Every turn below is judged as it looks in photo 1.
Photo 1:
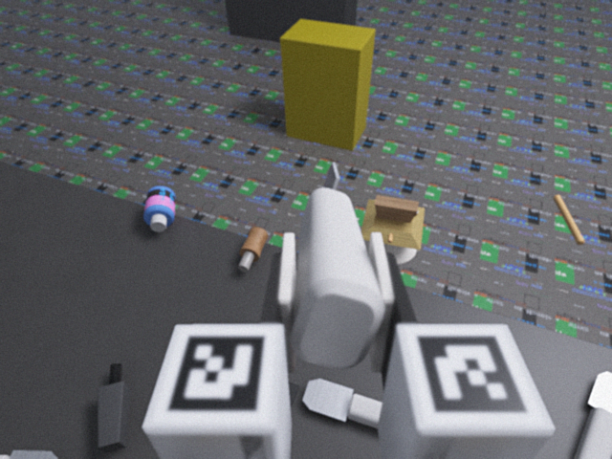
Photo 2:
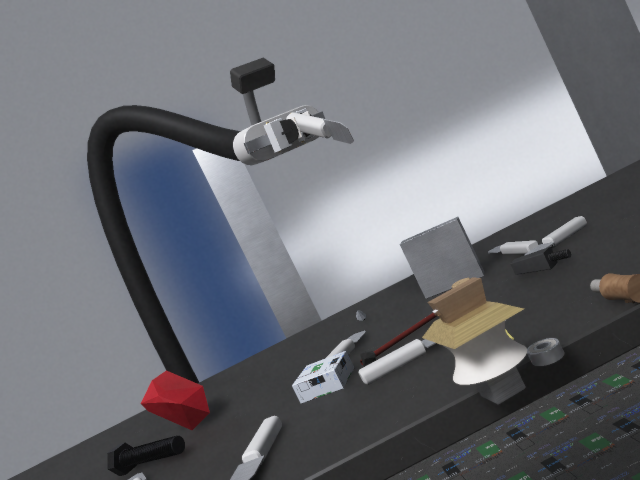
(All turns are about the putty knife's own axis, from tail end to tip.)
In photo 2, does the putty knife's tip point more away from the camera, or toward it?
toward
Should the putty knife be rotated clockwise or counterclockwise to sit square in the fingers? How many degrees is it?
18 degrees counterclockwise
